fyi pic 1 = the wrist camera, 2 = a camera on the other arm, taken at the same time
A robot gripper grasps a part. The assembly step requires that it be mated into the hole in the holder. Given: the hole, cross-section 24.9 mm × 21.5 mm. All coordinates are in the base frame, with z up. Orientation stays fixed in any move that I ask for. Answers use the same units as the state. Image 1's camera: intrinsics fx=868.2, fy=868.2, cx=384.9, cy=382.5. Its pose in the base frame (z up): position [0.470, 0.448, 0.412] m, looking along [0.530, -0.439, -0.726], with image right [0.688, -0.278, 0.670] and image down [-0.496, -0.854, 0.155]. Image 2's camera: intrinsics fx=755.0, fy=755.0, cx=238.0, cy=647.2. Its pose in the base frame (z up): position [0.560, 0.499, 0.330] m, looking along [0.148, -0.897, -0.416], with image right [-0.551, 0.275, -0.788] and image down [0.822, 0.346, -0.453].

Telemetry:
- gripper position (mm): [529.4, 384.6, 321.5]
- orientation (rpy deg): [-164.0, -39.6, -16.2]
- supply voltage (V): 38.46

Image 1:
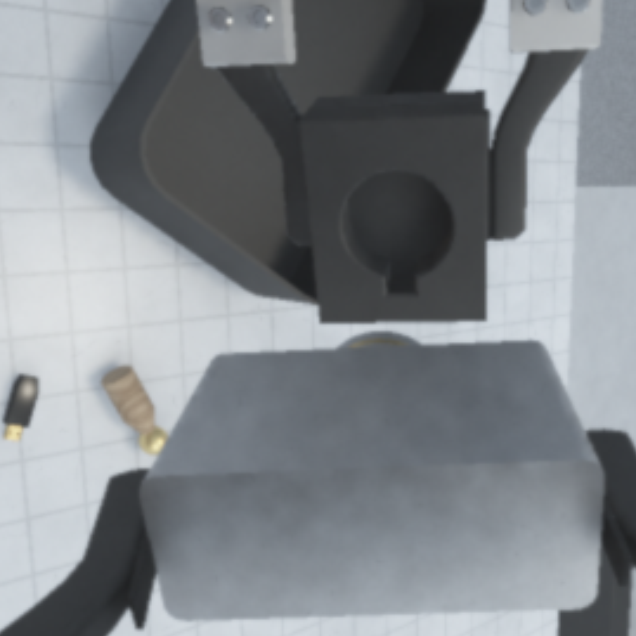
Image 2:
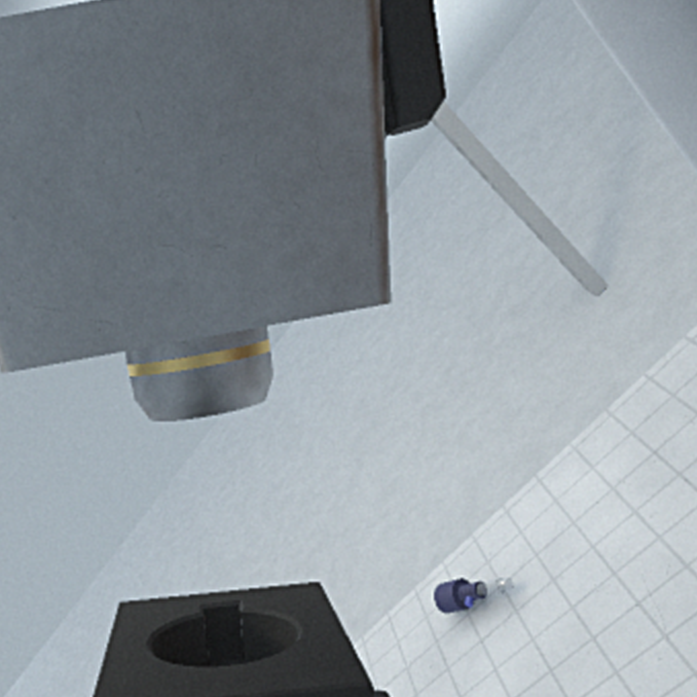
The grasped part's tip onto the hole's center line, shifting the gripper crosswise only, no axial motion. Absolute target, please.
[532.6, 401.3, 325.3]
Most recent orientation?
[-164.0, -39.6, -16.2]
